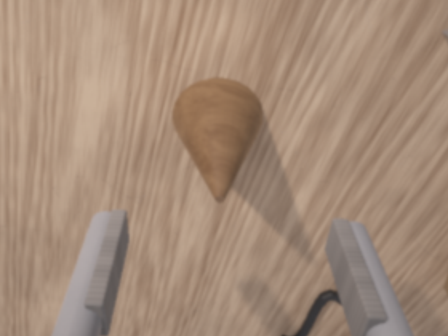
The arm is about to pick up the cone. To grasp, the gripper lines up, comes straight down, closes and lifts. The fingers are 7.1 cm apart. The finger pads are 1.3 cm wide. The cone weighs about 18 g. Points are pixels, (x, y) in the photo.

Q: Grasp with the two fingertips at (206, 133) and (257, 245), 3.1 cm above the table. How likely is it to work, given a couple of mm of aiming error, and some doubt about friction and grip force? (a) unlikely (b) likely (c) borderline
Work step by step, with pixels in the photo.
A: Way in: clear.
The fingers overlap it by 2.1 cm from their tips.
Width at the pads: 1.9 cm
Once gripped, the pads press on it about 20° from head-on.
Weight: about 18 g
Center of mass: (217, 135), 0.0 cm horizontally from the middle of where it's gripped
The pads can hold that.
Answer: b
